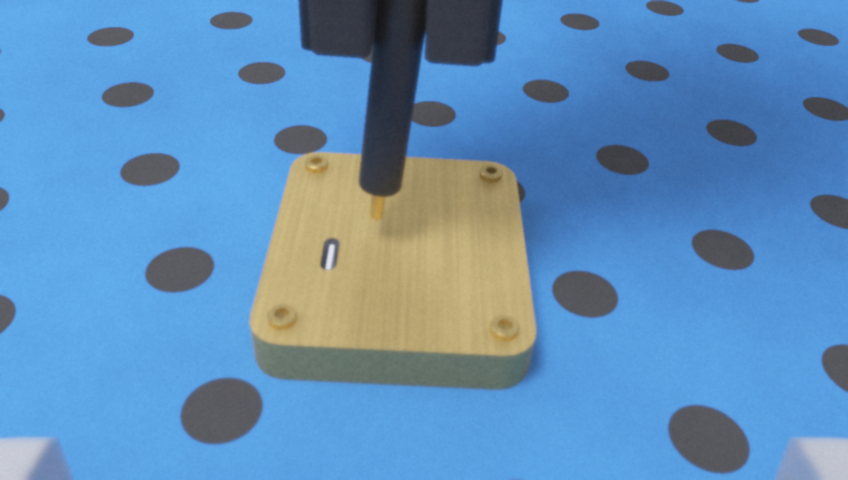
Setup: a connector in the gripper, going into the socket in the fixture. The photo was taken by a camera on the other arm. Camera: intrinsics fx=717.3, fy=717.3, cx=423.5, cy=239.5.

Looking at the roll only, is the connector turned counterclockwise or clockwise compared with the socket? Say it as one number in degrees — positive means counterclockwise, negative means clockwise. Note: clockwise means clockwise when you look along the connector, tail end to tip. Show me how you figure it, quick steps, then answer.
Across its tip, its midline runs from [370, 207] to [383, 209]
Matched to the socket, that would run from [370, 207] to [383, 208]
So it's rolled about 2° clockwise
So: -2
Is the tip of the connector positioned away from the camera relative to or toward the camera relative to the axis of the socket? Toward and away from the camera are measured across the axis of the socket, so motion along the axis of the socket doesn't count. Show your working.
Tip at [377, 208], socket at [330, 253]
Gap along the axis ≈ 4.8 mm
Pushed straight in, it lands at [376, 227]
Its miss has a component of 25.3 px away from the camera
Scale that way ≈ 3.48 px/mm
Offset = 25.3 / 3.48 = 7.3 mm
So: Away
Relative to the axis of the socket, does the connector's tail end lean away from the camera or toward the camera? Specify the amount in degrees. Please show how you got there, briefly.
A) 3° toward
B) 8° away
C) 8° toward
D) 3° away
If it were straight, the connector would be seen about 51° from end-on
It's seen about 54° from end-on
Its tail end leans 54 - 51 = 3° away from the camera, so its tip points toward the camera
So: D
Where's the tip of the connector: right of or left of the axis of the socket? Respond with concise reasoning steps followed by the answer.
Tip at [377, 208], socket at [330, 253]
Gap along the axis ≈ 4.8 mm
Pushed straight in, it lands at [376, 227]
Its miss has a component of 47.1 px right
Scale that way ≈ 5.29 px/mm
Offset = 47.1 / 5.29 = 8.9 mm
So: Right
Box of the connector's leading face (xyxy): [368, 195, 384, 221]
